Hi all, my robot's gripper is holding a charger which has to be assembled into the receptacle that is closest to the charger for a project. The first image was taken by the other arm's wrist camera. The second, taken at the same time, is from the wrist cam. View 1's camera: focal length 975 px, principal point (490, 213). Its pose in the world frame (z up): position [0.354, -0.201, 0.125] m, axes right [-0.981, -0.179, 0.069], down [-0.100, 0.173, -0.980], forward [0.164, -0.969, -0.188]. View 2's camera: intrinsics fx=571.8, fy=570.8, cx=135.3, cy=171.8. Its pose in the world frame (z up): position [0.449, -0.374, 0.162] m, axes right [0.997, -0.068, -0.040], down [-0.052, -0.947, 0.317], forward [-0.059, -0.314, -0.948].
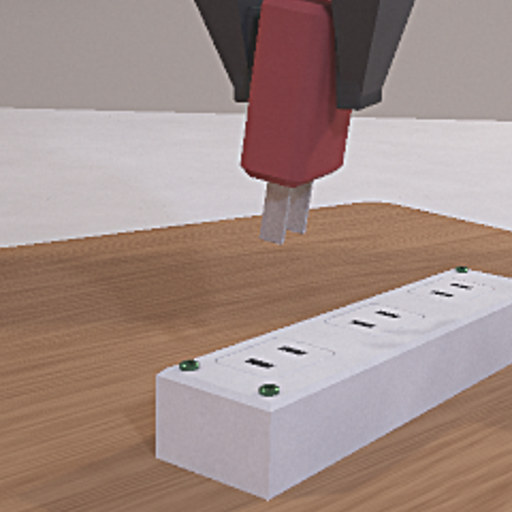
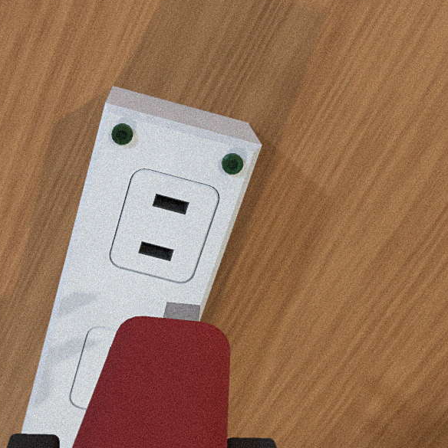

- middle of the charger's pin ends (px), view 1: (282, 236)
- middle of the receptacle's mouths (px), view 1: (276, 356)
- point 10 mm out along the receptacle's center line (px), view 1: (277, 320)
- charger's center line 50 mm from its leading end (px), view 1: (310, 48)
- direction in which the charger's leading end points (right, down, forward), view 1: [-0.19, 0.95, 0.25]
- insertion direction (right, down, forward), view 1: [-0.07, 0.98, 0.19]
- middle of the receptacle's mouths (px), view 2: (163, 228)
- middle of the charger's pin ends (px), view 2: (182, 335)
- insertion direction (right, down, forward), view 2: [0.04, -0.32, 0.95]
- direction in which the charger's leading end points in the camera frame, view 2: [0.18, -0.28, 0.94]
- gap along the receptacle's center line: 30 mm
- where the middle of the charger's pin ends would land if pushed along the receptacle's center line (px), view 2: (177, 262)
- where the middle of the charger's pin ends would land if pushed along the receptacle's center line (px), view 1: (279, 344)

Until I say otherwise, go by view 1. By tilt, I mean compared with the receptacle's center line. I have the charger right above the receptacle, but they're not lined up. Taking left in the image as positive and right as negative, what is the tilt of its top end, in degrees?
-6°

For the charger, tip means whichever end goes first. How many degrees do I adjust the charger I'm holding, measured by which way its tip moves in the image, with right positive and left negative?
6°

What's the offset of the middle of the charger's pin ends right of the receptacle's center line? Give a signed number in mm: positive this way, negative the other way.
1

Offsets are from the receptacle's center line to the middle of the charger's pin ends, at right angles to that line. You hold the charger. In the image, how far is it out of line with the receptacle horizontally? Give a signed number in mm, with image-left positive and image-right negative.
-1 mm

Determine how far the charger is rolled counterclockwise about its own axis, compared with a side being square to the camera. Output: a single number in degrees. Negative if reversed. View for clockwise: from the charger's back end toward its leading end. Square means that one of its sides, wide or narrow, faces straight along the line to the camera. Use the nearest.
-24

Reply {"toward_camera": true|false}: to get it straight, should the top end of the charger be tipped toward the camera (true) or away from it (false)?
{"toward_camera": false}

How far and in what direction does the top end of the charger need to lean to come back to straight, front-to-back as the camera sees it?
5° away from the camera

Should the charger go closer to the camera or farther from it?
Closer

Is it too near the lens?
No

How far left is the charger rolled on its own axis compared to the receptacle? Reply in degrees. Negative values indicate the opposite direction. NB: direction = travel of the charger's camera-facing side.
-15

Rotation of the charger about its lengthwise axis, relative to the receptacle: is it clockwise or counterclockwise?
counterclockwise
